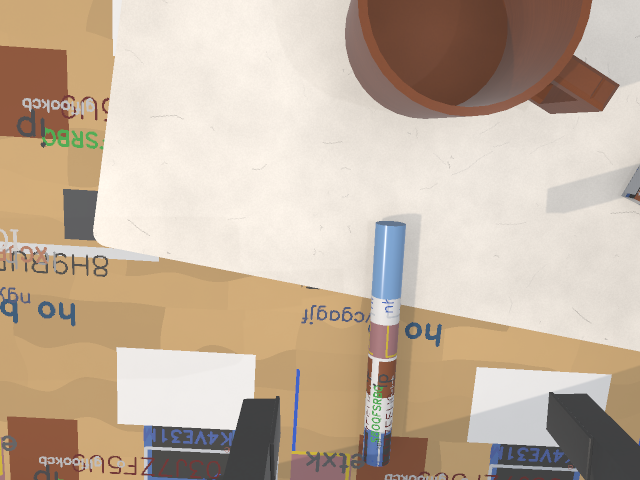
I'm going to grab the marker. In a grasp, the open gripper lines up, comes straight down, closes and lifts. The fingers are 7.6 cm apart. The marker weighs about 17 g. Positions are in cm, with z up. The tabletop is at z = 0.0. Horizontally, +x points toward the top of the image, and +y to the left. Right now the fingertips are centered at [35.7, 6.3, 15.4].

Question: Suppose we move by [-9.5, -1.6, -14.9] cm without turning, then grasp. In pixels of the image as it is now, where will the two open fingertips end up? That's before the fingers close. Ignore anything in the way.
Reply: [325, 430] and [455, 428]

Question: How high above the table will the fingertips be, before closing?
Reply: 0.5 cm

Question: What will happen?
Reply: It's held firmly, and lifts cleanly.
